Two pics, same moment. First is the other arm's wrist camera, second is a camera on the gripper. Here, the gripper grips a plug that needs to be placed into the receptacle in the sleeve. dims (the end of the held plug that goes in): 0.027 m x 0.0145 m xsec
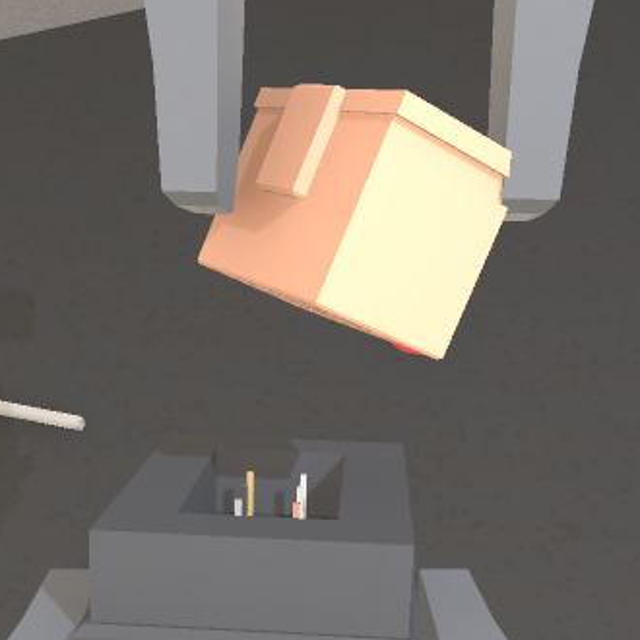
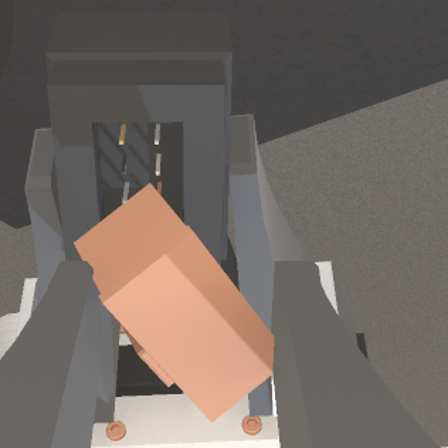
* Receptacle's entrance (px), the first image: (270, 480)
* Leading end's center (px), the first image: (310, 308)
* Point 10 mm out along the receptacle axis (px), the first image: (272, 385)
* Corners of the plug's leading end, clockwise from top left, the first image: (196, 262), (314, 305), (441, 361), (307, 310)
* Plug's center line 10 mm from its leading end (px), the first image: (350, 212)
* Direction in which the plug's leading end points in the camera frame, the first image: [-0.39, 0.91, 0.13]
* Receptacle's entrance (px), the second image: (140, 192)
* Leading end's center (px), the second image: (159, 269)
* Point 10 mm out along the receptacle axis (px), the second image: (137, 225)
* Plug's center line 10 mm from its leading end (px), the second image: (180, 300)
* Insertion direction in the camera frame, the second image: [0.00, -0.55, 0.84]
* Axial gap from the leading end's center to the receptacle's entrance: 18.3 mm
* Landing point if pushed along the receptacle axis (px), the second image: (162, 205)
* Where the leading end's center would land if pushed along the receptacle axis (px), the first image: (304, 488)
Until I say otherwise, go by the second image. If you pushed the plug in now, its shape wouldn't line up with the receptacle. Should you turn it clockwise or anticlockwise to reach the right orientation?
Turn it clockwise.
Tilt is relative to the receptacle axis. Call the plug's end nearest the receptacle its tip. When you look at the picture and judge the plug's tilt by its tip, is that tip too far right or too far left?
The tip is too far left.
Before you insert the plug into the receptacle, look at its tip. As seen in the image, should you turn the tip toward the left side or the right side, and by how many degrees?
The right side, 19.9 degrees
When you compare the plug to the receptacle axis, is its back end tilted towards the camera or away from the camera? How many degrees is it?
10.4° towards
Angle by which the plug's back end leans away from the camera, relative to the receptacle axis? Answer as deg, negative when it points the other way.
-10.4
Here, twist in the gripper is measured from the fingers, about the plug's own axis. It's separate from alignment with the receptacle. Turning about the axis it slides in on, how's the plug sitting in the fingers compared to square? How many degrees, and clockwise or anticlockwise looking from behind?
32.8 degrees anticlockwise
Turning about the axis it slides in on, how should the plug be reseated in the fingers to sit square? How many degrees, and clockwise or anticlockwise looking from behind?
32.8 degrees clockwise
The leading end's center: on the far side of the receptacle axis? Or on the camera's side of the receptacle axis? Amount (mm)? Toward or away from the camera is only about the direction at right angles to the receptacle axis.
2.3 mm to the far side
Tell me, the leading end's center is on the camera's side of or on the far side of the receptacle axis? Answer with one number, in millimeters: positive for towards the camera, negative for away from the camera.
-2.3
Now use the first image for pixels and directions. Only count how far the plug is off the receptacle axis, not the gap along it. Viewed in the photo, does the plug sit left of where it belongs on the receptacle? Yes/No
No
